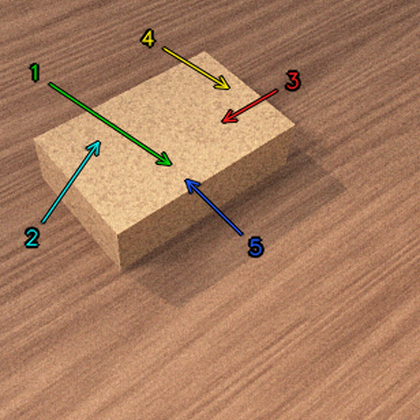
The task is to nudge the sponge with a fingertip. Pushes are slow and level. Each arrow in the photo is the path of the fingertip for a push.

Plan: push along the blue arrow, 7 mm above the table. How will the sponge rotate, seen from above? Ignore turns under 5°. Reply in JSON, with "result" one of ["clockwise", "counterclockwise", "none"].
{"result": "none"}
